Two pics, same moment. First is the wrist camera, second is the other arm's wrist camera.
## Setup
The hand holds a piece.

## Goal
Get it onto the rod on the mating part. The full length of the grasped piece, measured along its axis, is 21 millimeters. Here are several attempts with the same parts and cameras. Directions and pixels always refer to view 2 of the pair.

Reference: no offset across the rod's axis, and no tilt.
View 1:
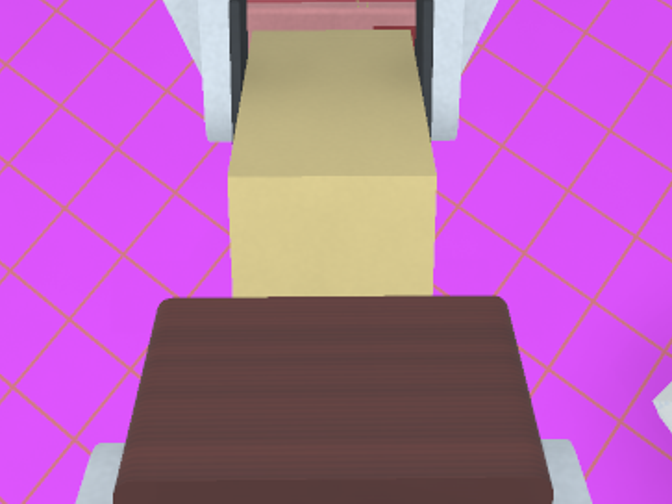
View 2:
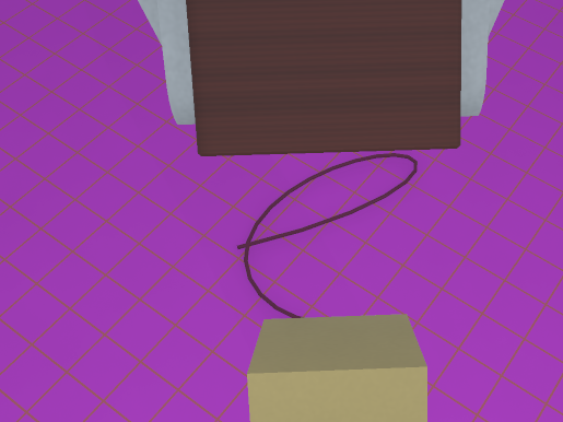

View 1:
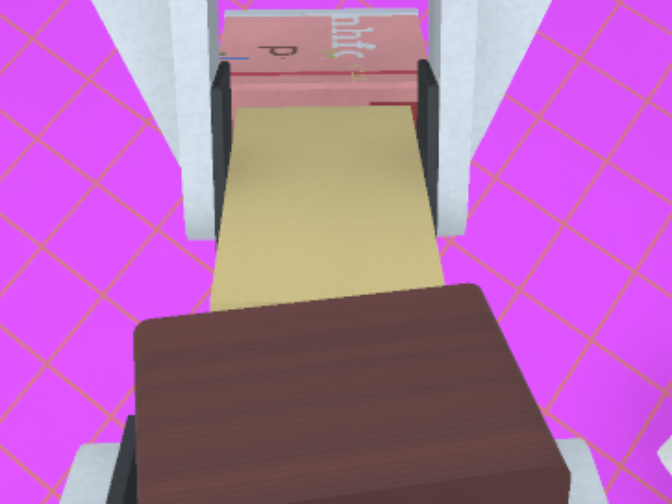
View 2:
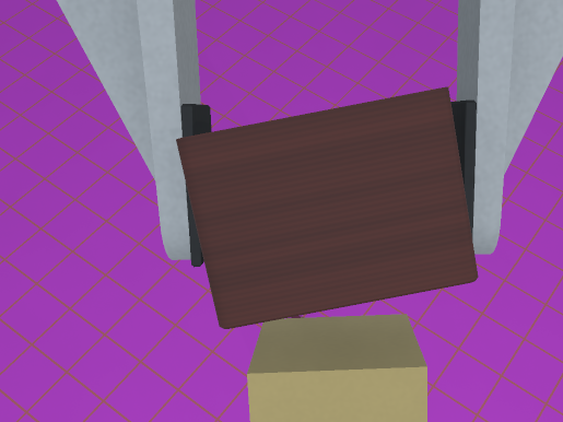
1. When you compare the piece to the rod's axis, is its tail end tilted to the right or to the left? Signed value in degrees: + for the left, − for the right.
9.0

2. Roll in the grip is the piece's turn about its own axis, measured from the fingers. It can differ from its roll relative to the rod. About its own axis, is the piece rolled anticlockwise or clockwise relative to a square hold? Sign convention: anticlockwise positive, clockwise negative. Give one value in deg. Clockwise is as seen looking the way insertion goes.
-0.2

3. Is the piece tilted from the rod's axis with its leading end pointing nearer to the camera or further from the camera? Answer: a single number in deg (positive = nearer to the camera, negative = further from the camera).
2.4

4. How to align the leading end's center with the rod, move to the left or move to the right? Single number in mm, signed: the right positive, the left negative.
-2

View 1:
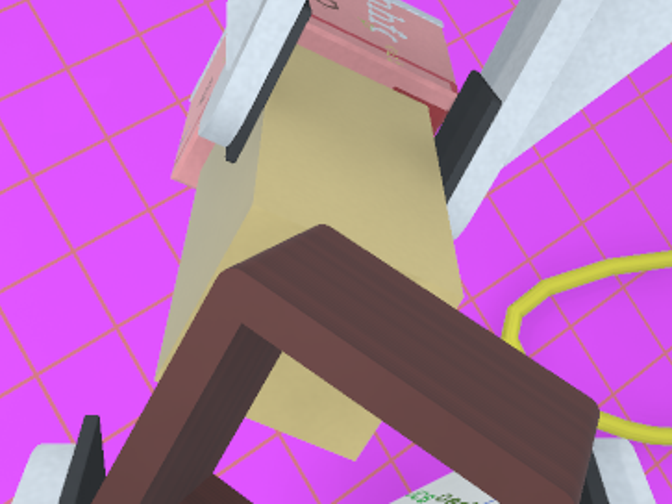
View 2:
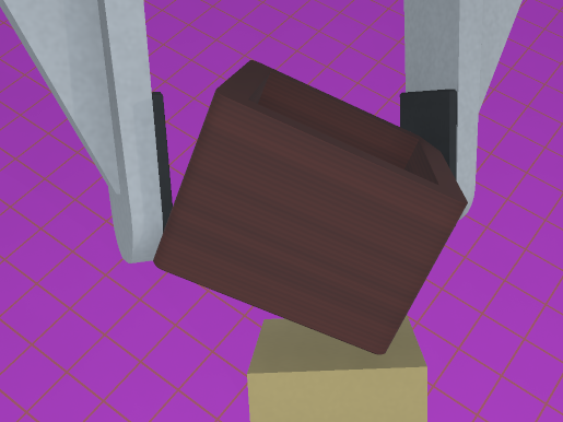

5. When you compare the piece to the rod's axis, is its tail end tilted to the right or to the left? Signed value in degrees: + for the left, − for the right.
-25.3

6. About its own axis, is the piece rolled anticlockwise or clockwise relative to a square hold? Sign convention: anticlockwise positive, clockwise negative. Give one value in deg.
-30.4

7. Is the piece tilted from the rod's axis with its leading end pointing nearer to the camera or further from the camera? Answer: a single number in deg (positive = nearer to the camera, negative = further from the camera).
-12.5

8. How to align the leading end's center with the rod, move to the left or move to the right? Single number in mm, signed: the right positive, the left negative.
7

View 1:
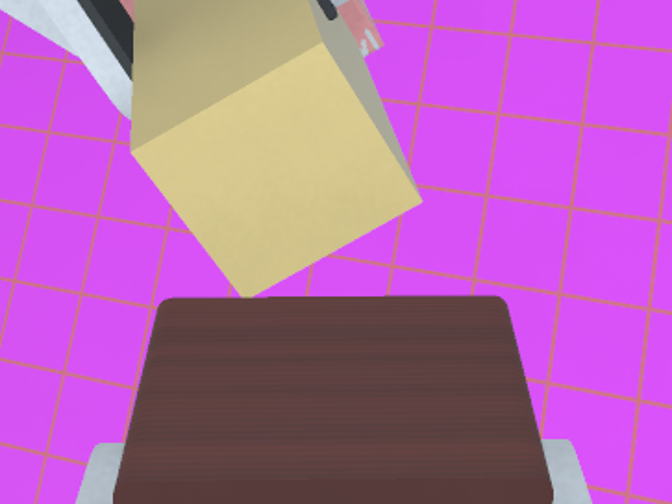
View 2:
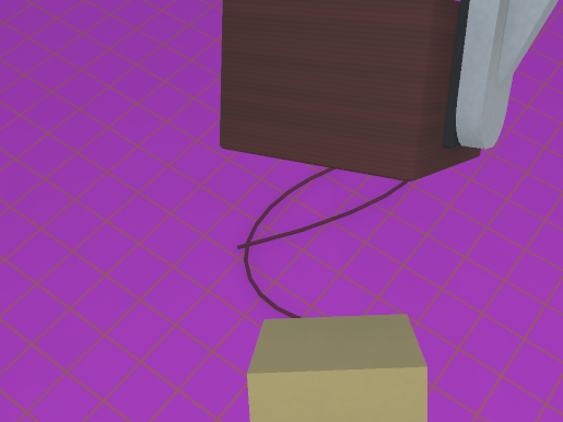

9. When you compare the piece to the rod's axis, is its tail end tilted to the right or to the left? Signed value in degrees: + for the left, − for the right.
-6.3

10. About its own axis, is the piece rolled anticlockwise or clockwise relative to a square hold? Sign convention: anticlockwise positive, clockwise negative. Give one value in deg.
0.0

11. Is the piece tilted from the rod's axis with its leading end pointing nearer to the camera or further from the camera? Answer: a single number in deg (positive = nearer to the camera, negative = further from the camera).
-5.8

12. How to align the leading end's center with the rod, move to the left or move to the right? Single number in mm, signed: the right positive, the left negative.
-4

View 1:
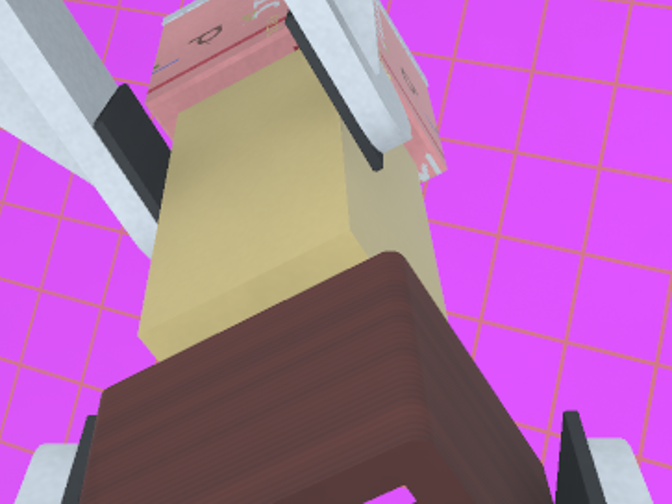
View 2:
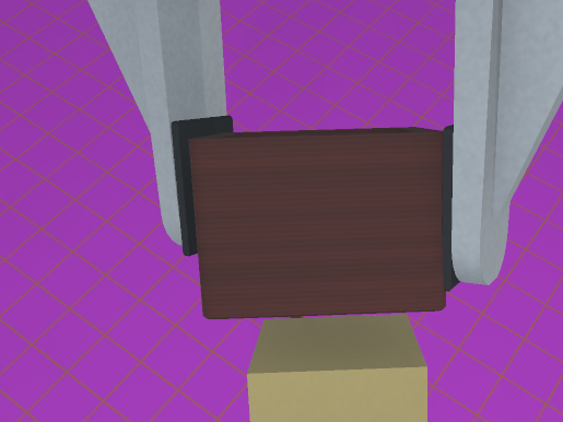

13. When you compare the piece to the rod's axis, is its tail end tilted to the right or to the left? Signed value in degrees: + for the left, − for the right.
0.0

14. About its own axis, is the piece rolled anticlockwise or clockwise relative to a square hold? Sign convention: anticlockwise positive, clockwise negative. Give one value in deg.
29.5

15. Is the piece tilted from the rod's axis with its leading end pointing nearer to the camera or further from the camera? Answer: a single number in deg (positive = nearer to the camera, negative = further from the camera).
0.0

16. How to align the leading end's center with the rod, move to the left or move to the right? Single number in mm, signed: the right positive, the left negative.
1
